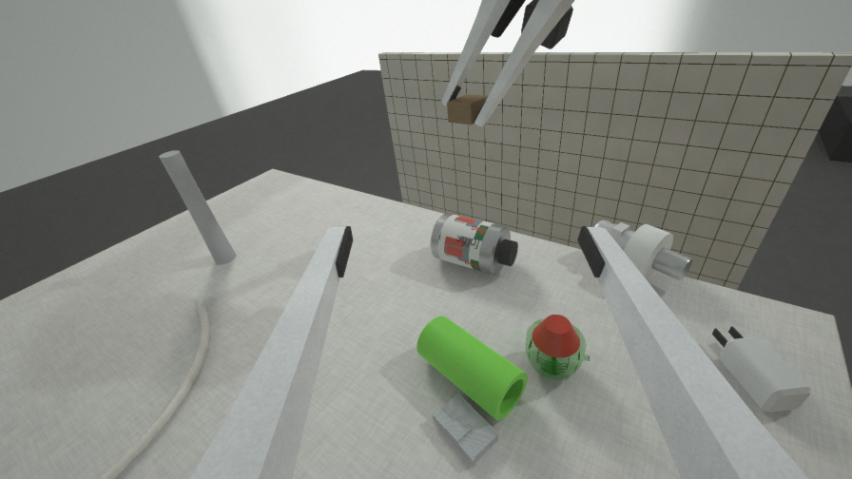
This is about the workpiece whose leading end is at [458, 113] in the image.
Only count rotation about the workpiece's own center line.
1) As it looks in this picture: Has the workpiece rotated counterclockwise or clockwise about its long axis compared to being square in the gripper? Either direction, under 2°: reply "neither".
counterclockwise
